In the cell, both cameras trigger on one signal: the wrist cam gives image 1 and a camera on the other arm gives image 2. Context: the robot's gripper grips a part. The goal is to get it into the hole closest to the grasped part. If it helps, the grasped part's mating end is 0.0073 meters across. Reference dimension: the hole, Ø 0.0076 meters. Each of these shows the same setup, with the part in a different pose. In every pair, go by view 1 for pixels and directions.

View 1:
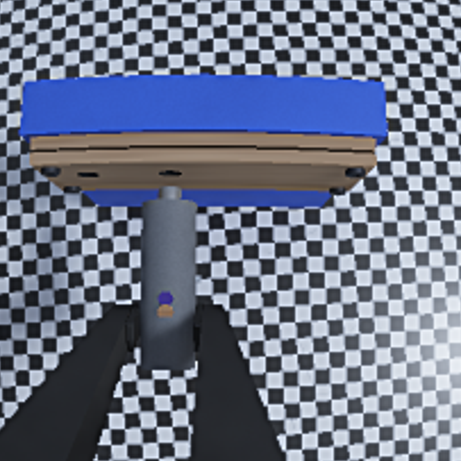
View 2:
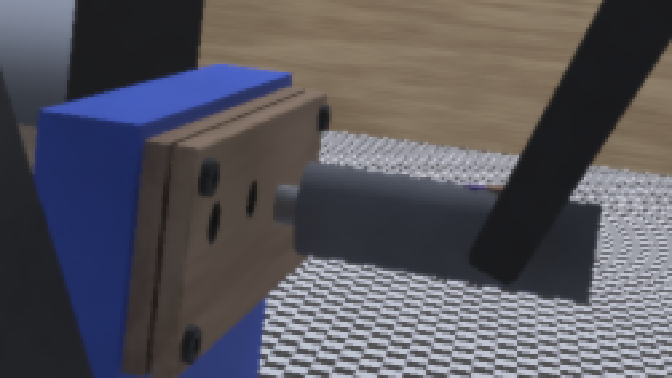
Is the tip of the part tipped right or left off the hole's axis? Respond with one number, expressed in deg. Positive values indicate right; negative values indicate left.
0
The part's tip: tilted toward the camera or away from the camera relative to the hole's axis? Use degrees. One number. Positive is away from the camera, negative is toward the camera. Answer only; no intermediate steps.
0
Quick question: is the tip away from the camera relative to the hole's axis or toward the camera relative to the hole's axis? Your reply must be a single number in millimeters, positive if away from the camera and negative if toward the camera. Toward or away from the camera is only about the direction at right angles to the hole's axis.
0.0
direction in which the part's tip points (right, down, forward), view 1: [0.01, -1.00, -0.01]

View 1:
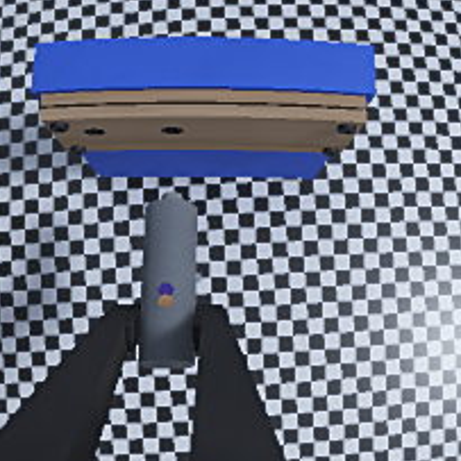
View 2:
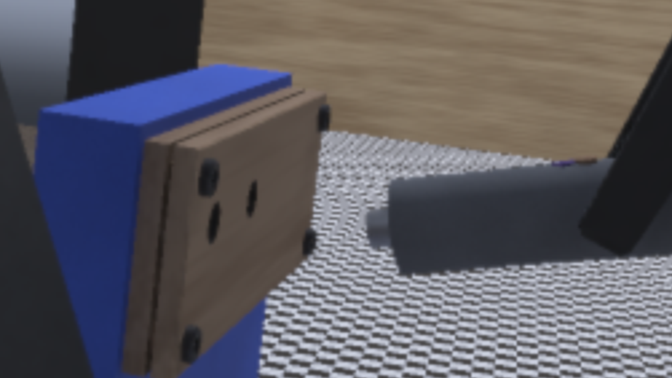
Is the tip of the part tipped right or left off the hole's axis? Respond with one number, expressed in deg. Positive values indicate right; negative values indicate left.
+1
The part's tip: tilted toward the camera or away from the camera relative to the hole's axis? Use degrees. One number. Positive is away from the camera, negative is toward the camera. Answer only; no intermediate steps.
+14
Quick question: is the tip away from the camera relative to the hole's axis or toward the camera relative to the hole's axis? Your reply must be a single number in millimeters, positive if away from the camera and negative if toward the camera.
+2.1
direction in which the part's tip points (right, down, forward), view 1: [0.00, -0.97, 0.24]

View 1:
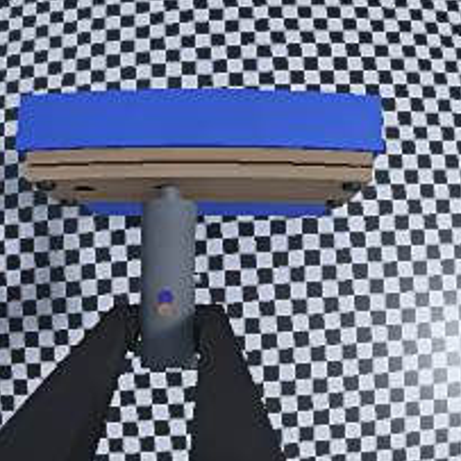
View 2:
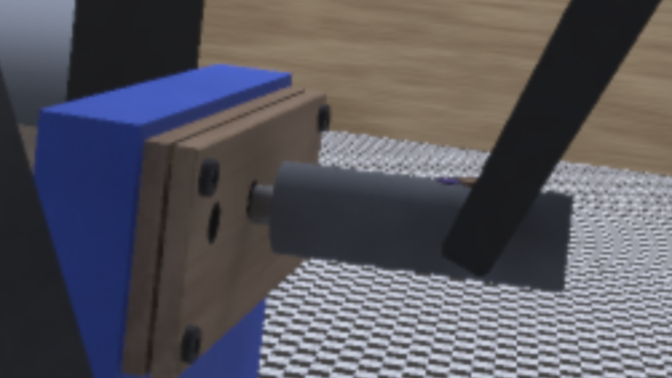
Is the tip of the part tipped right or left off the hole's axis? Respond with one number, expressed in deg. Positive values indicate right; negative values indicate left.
0
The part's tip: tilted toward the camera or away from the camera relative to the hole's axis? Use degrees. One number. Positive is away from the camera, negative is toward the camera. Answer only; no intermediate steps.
+2
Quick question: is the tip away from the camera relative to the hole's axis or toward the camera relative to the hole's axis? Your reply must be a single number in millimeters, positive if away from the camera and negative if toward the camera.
+0.9
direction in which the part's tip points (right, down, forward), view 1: [0.00, -1.00, 0.03]
